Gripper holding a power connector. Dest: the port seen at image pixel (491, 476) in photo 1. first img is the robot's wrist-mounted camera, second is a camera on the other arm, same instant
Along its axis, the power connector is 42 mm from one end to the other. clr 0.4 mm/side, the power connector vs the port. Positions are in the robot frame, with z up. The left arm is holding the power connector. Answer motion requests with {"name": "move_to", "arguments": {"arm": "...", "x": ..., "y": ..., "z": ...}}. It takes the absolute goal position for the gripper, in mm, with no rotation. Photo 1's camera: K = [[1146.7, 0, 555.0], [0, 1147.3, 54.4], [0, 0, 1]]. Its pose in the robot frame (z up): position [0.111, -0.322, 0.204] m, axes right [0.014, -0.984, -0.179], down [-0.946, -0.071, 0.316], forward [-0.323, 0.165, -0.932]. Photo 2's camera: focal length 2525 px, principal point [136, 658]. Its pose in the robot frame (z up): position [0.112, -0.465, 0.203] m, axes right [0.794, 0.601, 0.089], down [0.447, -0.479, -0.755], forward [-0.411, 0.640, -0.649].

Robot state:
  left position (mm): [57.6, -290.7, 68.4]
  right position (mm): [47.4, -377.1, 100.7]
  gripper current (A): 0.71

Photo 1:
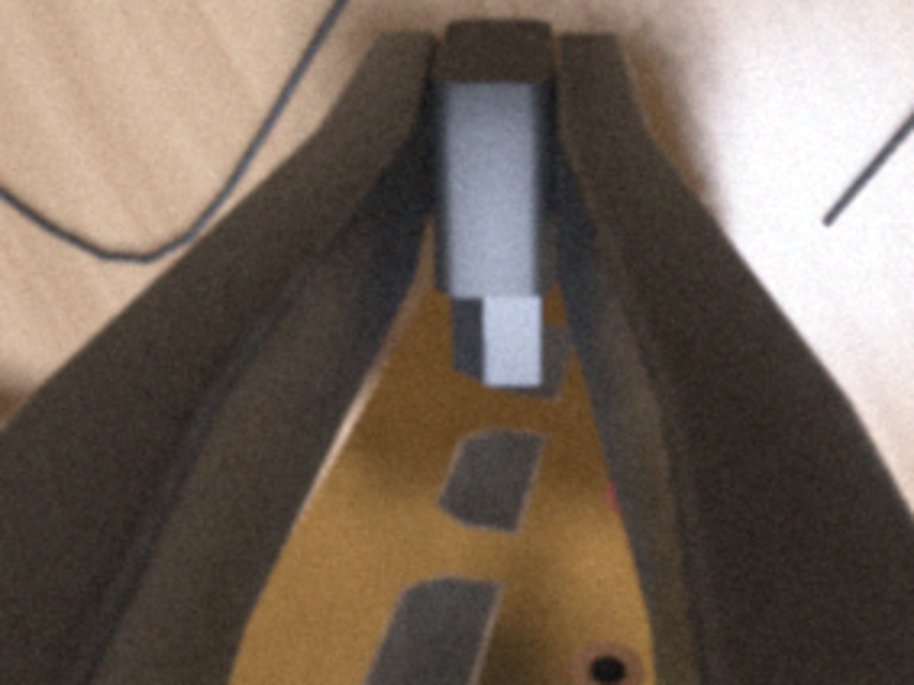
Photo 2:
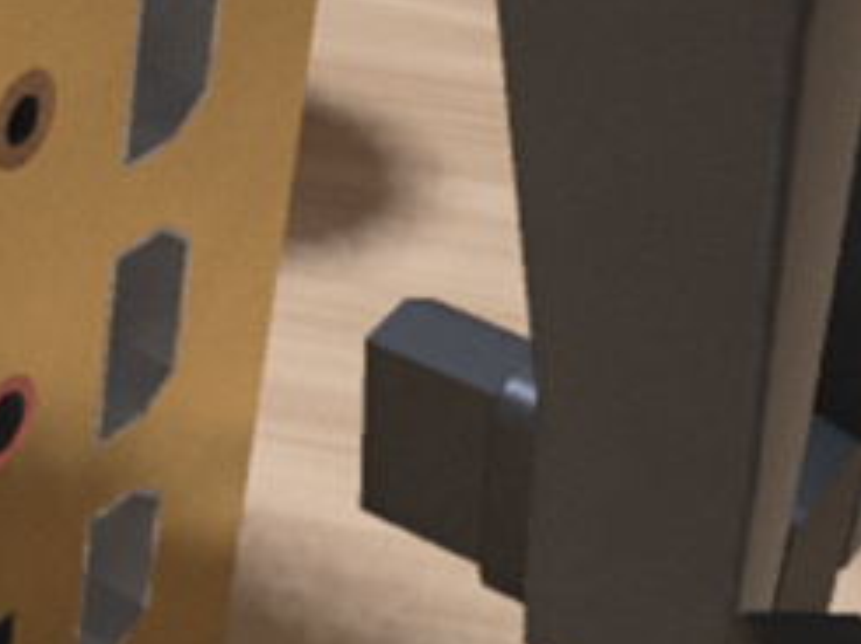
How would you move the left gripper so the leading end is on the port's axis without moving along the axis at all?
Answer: {"name": "move_to", "arguments": {"arm": "left", "x": 57.6, "y": -287.3, "z": 59.4}}

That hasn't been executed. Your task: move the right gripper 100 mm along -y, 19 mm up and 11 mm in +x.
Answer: {"name": "move_to", "arguments": {"arm": "right", "x": 58.4, "y": -477.1, "z": 119.7}}
